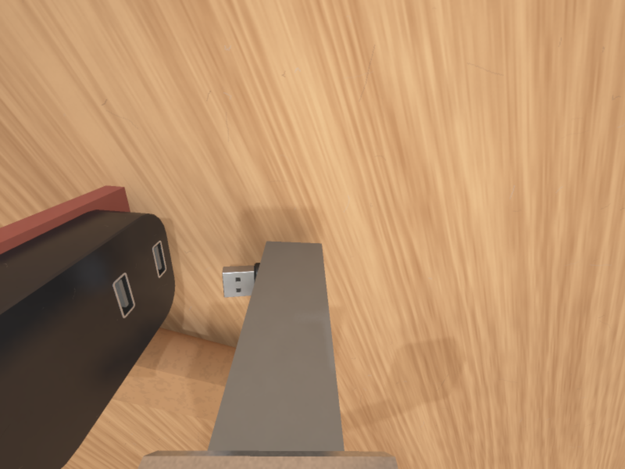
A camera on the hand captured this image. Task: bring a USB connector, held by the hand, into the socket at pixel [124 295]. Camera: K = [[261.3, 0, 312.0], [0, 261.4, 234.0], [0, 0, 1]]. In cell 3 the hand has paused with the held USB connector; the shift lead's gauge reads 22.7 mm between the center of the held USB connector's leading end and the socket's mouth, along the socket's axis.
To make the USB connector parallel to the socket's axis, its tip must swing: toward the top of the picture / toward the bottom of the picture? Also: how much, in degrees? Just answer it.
7.5° up

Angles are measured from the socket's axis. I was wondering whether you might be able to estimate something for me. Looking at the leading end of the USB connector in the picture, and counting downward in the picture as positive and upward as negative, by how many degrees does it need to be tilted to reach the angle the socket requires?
-7.5°

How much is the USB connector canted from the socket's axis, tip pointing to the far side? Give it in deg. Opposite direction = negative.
-9.3

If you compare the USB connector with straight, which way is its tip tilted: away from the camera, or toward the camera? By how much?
Toward the camera, 9.3 degrees

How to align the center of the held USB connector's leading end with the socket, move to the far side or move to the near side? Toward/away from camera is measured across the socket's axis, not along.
near side

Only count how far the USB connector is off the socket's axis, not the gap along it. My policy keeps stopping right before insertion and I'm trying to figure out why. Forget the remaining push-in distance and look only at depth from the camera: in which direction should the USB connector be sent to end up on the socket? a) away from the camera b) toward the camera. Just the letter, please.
b
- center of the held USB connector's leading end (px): [223, 282]
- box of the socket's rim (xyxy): [114, 274, 133, 316]
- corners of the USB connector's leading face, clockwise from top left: [222, 266], [224, 290], [223, 297], [221, 273]
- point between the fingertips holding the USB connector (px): [293, 274]
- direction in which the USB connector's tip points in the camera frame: [-0.97, 0.02, -0.23]
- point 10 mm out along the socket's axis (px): [158, 297]
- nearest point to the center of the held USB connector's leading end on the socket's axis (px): [200, 300]
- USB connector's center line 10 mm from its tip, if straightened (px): [249, 283]
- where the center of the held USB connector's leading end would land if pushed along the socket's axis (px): [164, 278]
